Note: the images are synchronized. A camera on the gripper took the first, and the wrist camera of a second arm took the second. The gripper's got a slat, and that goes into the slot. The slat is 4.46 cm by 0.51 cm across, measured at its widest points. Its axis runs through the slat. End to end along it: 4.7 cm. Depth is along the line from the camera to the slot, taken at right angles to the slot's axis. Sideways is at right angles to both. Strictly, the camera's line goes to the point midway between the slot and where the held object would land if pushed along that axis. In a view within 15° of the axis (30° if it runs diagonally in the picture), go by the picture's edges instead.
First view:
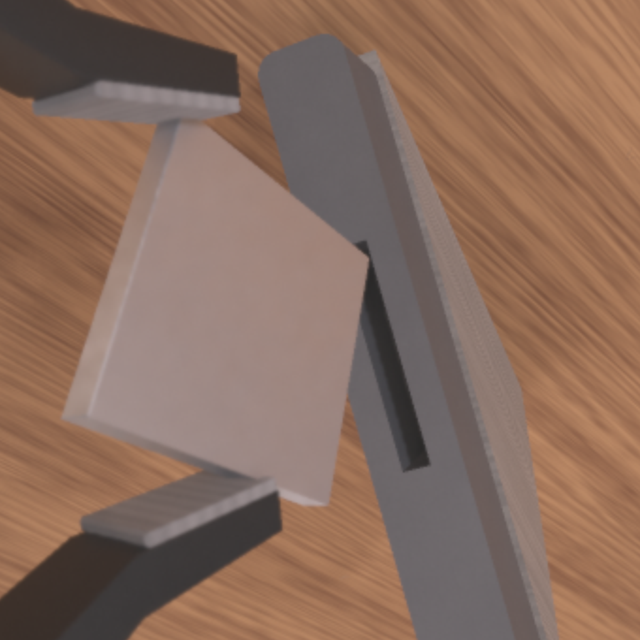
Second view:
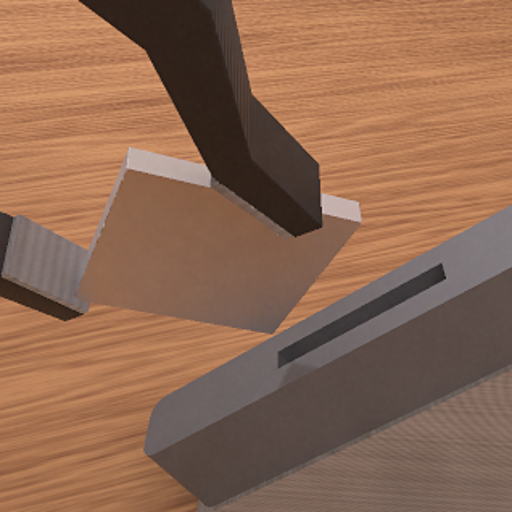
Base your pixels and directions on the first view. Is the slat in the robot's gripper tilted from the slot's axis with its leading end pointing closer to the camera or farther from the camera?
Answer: closer
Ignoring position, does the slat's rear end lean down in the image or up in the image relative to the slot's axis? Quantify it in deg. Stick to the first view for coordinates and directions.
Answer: 32.5 degrees up
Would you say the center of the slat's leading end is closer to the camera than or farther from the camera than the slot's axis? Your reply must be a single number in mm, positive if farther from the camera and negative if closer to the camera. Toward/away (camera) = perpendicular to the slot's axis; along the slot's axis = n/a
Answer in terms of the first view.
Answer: 3
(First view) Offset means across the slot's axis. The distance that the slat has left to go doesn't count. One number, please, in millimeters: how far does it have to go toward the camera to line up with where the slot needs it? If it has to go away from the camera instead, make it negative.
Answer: +3 mm
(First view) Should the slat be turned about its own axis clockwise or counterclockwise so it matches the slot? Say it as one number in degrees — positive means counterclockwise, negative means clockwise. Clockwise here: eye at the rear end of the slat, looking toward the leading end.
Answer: 12.5
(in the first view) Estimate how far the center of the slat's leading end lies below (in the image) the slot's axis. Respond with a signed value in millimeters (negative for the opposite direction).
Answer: 0
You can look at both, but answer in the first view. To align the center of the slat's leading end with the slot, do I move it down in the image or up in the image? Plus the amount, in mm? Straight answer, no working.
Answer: 0 mm
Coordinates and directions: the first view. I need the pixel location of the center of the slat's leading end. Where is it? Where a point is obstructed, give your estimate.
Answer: (338, 374)
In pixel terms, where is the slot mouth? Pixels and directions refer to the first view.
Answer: (384, 355)
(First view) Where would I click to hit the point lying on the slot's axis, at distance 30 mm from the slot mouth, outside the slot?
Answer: (334, 376)
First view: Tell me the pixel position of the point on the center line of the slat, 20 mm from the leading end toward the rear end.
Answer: (262, 329)
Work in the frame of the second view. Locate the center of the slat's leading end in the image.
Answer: (312, 273)
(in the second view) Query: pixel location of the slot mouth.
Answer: (357, 317)
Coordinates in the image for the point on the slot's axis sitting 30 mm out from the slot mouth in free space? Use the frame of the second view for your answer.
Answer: (278, 228)
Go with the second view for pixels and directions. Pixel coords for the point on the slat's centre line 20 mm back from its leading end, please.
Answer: (225, 256)
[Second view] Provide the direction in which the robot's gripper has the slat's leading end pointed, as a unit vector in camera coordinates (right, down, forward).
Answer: [0.92, 0.23, 0.31]
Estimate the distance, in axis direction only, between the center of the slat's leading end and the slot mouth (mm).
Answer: 18
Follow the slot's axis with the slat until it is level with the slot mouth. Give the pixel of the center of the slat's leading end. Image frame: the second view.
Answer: (359, 326)
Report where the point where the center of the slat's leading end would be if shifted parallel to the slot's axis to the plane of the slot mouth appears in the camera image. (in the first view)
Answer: (368, 362)
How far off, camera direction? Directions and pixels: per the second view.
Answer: 3 mm too close to the camera.
